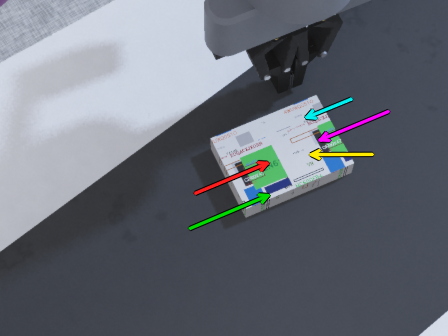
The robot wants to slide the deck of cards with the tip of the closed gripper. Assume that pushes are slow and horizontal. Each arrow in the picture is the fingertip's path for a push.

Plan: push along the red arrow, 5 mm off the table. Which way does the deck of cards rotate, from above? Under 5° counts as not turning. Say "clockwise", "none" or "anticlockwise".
none
